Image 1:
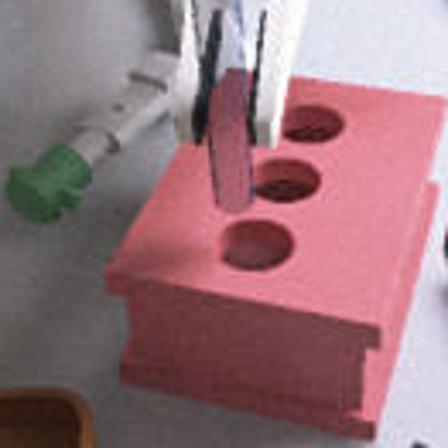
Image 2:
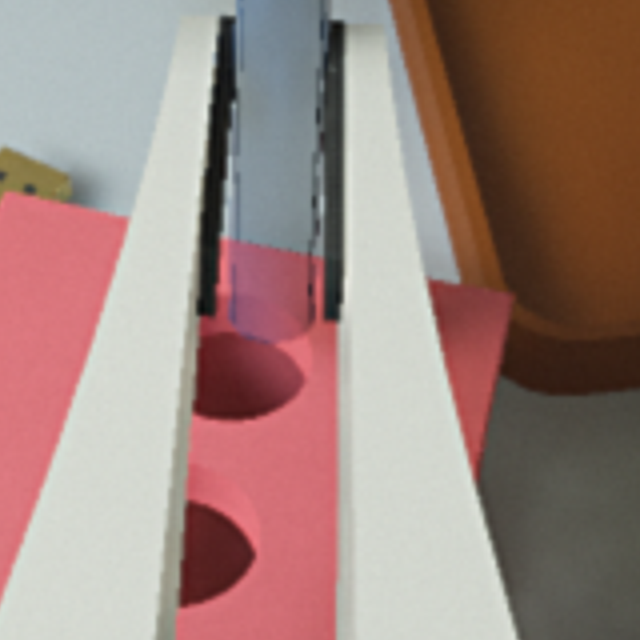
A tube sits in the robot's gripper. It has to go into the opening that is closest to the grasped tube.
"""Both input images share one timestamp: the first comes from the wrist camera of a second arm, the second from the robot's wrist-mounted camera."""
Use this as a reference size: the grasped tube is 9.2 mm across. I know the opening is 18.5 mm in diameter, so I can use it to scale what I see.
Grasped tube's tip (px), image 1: (234, 198)
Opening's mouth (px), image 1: (254, 244)
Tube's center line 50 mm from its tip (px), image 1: (220, 44)
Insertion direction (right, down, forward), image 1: [0.05, 0.82, 0.57]
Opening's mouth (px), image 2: (229, 355)
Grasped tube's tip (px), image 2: (271, 317)
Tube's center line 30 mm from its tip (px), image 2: (280, 72)
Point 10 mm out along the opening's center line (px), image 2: (230, 299)
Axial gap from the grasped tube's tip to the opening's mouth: 1.08 cm
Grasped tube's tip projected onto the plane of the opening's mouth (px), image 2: (269, 378)
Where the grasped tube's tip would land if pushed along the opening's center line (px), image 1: (236, 234)

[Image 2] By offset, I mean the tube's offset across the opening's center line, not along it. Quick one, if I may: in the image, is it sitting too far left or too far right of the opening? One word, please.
right

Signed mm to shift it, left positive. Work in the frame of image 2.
4.5 mm

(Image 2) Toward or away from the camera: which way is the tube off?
Toward the camera

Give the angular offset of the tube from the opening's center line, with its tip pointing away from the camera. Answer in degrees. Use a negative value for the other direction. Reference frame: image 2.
-15

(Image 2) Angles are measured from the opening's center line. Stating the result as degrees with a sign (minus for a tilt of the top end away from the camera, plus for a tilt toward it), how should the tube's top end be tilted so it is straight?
+15°

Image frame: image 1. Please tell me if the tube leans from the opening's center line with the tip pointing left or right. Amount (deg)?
Right, 1°
